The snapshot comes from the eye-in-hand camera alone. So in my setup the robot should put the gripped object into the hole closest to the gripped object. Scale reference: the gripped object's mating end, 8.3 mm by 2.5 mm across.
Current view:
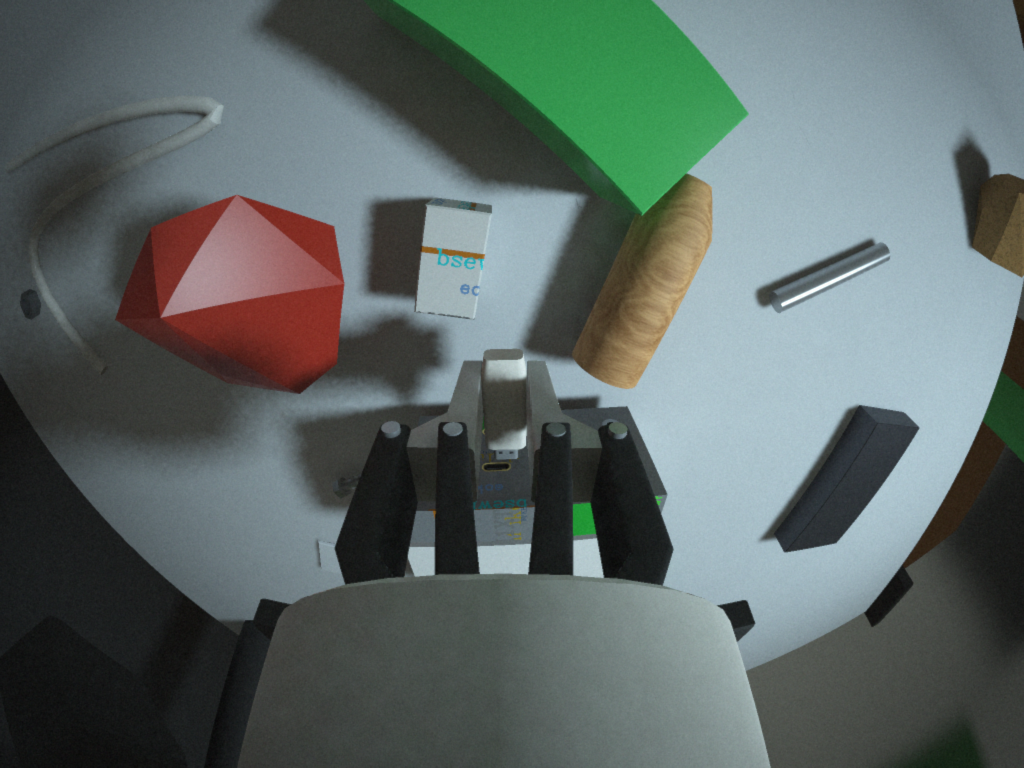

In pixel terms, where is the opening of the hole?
[496, 466]
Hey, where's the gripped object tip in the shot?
[506, 457]
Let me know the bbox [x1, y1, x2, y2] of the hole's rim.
[483, 463, 509, 470]
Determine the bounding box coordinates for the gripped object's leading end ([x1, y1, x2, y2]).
[494, 454, 517, 459]
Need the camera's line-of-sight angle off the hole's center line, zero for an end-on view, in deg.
47°
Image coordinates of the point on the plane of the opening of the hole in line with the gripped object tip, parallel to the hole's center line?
[506, 461]
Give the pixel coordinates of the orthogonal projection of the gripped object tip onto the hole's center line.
[496, 462]
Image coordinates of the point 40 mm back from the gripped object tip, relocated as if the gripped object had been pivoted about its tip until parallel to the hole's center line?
[502, 355]
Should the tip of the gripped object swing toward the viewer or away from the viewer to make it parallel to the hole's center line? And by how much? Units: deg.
Toward, 1°
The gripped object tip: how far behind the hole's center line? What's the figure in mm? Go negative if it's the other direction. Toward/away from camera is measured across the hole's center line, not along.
2.7
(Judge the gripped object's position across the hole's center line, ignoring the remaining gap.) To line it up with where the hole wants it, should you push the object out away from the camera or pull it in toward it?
Pull in
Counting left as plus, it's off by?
-3.6 mm
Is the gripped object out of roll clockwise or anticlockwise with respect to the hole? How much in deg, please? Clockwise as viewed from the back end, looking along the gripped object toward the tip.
Clockwise, 2°
